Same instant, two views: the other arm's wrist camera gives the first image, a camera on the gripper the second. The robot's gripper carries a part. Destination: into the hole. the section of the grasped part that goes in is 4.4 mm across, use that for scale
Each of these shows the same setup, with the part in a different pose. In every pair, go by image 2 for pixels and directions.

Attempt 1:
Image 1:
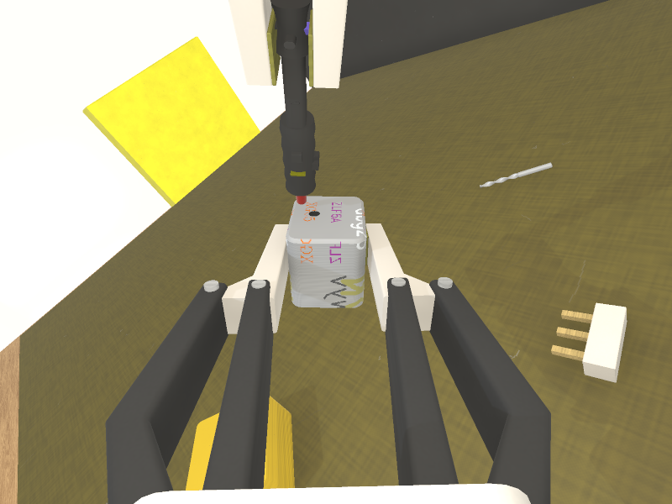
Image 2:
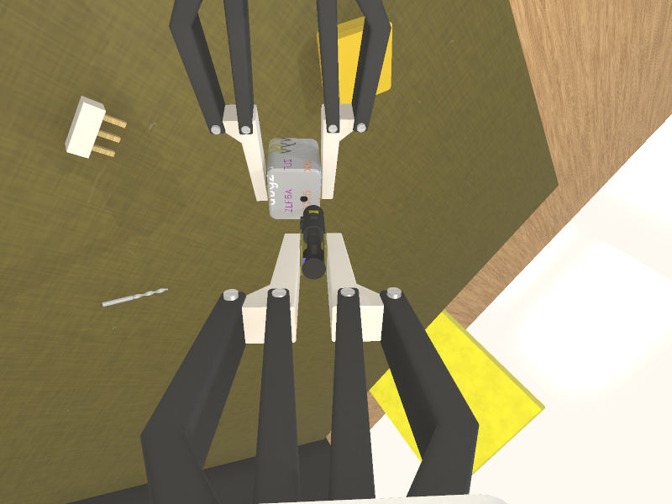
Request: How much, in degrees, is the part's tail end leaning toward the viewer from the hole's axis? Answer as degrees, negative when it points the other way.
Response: 21.8
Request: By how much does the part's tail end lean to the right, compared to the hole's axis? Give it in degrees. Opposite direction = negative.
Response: -1.6
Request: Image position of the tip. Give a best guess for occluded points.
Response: [313, 209]
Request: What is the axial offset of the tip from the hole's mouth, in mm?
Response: 3.1 mm

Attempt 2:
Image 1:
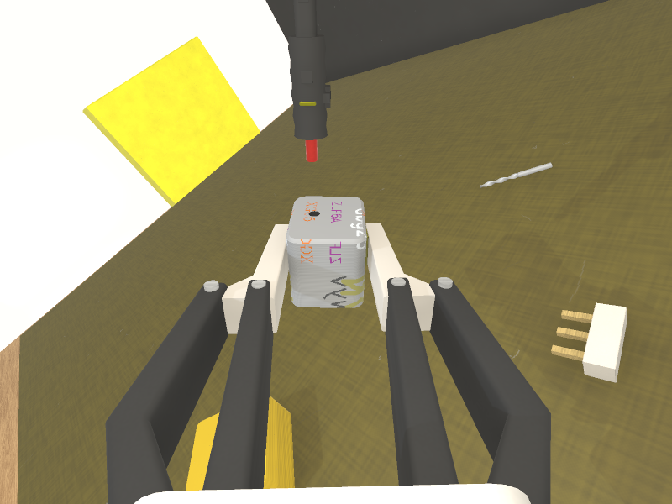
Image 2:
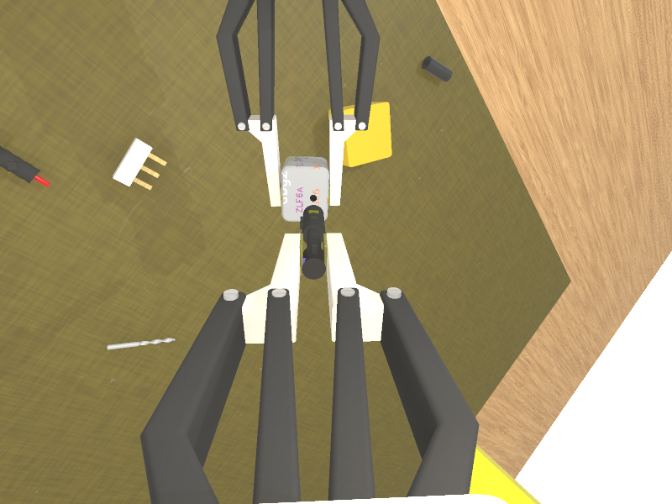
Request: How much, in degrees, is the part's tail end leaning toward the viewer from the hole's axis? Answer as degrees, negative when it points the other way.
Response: 0.0
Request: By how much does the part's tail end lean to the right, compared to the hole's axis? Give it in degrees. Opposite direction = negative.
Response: 0.0
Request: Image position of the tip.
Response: [313, 209]
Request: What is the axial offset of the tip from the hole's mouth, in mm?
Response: 23.6 mm

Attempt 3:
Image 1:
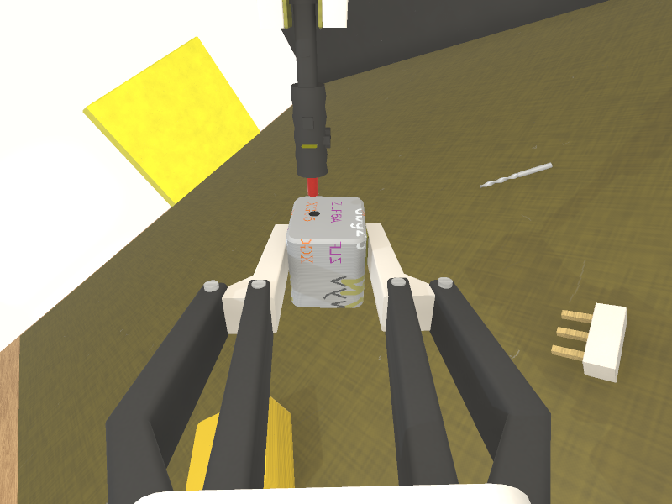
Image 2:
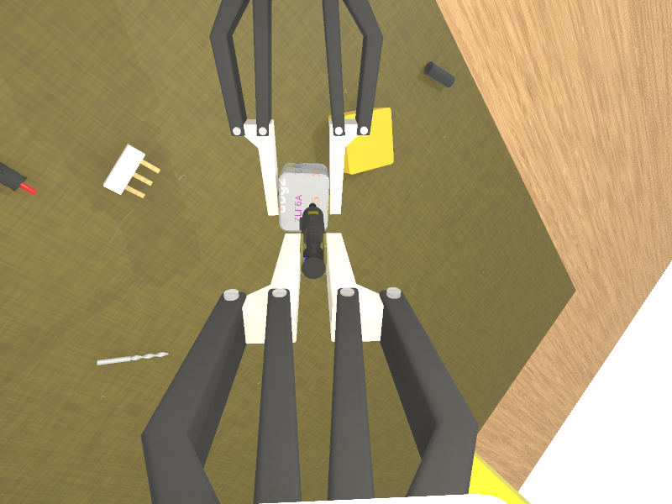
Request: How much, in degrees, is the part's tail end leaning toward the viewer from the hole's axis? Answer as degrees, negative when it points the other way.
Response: -0.3
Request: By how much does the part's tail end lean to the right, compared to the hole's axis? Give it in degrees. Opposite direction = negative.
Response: 0.2
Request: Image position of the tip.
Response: [312, 211]
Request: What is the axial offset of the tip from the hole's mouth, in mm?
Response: 8.9 mm
